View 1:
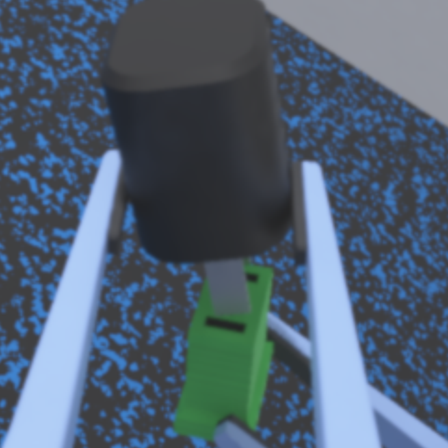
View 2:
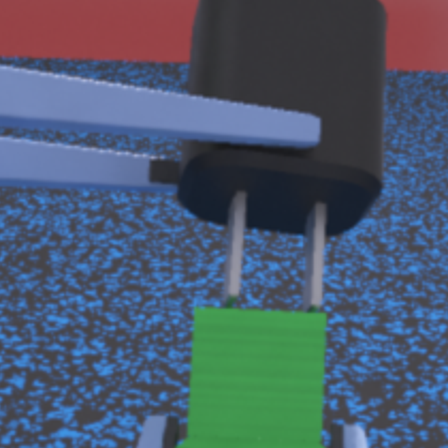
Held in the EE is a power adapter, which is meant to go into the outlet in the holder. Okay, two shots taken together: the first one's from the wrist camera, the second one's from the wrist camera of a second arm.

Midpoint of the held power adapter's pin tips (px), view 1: (233, 288)
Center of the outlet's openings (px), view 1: (232, 299)
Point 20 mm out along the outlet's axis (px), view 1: (239, 212)
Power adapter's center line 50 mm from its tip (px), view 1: (187, 44)
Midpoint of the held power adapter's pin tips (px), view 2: (271, 309)
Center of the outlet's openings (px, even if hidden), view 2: (260, 315)
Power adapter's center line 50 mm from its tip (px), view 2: (287, 29)
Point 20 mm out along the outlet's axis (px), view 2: (266, 187)
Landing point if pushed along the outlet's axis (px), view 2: (270, 315)
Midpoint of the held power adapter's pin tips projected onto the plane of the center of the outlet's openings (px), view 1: (233, 292)

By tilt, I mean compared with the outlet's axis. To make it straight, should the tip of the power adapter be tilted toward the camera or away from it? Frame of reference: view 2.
The tip should be tilted 12° away from the camera.

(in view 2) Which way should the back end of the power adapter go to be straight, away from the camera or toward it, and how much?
Toward the camera, 12 degrees.

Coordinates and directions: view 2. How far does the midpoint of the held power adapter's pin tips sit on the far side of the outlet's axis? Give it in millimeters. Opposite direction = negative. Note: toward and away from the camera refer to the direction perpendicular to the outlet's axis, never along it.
+0.1

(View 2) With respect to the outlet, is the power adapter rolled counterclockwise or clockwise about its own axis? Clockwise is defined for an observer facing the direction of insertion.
Counterclockwise
